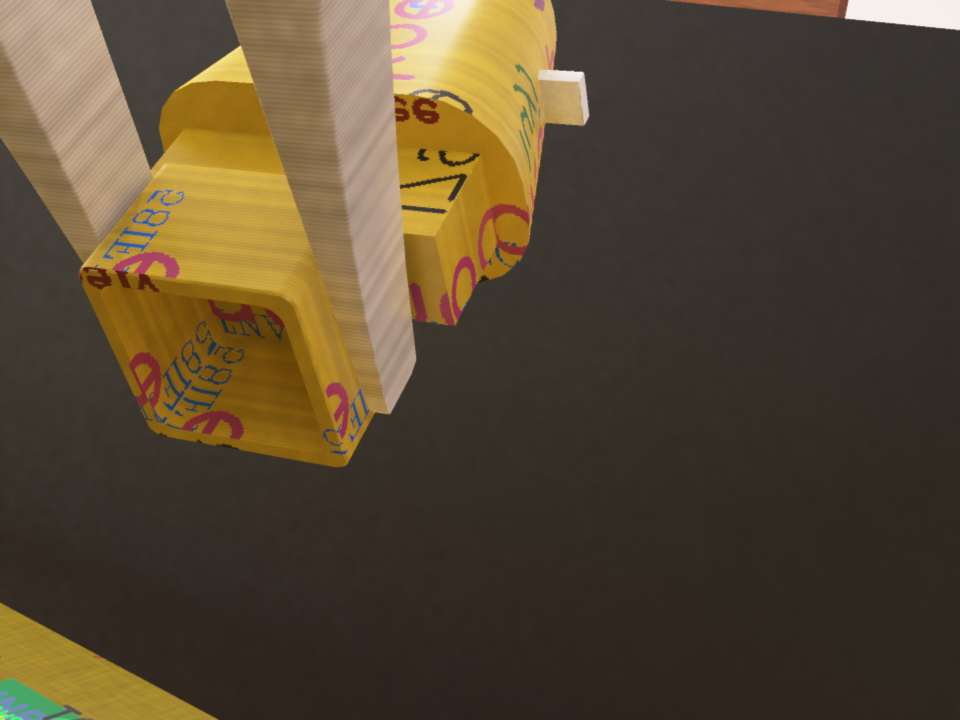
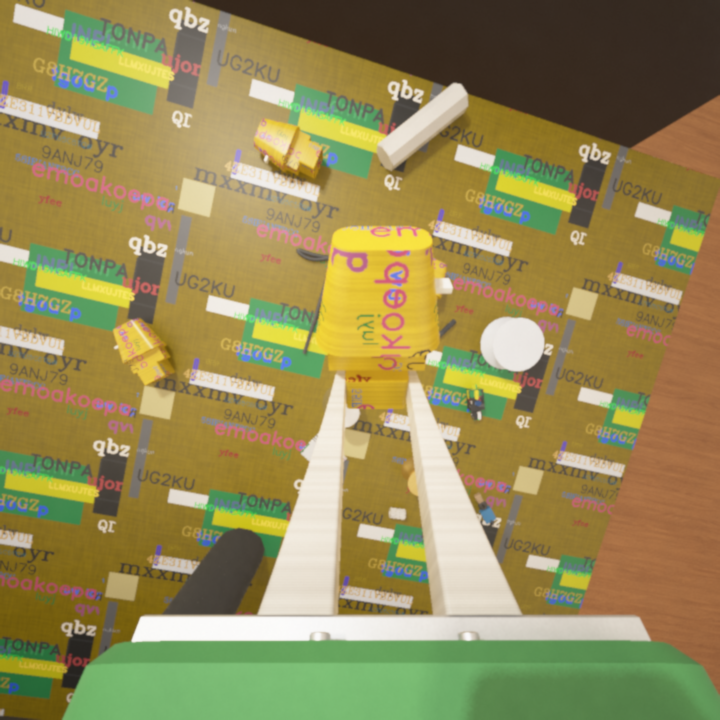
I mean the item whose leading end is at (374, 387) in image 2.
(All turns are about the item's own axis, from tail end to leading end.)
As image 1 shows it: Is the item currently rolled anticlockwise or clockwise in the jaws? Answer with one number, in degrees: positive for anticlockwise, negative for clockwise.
0
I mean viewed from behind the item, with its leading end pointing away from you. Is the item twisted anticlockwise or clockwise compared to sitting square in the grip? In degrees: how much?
0°
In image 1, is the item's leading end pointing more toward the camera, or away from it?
toward
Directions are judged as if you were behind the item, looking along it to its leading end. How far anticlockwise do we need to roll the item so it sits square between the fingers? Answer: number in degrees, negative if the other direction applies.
0
